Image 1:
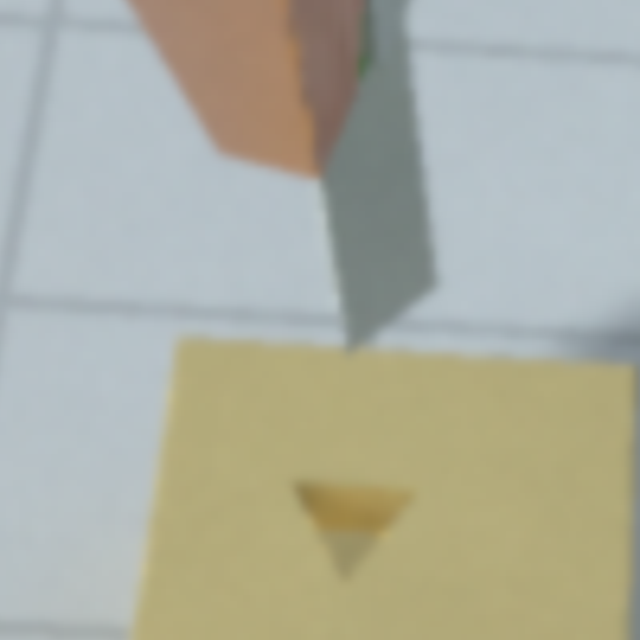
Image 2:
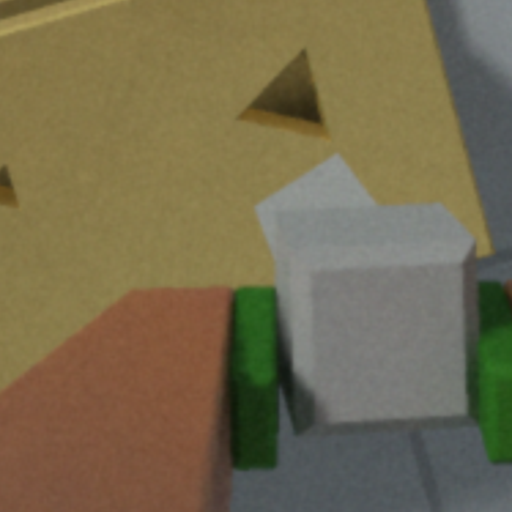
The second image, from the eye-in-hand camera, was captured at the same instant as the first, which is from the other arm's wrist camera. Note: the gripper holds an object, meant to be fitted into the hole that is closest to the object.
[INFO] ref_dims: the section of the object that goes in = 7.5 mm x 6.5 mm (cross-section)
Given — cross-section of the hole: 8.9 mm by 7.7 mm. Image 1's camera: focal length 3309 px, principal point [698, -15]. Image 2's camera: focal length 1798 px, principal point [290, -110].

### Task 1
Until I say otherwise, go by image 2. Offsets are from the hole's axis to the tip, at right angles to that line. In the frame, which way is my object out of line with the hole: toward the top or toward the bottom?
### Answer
bottom
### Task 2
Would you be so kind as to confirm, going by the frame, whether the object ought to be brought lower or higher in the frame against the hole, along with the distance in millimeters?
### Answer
Higher, 2 mm
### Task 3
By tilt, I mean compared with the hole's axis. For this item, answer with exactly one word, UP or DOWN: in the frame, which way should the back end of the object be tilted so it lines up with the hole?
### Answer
DOWN
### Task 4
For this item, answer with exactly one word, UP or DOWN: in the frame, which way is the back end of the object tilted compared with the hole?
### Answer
UP
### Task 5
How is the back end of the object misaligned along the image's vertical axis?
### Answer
Tilted up
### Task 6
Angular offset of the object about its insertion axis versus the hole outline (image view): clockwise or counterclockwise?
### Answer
clockwise
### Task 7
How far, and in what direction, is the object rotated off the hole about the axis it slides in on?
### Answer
14 degrees clockwise
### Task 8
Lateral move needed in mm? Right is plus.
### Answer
1 mm
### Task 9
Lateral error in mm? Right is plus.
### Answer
-1 mm
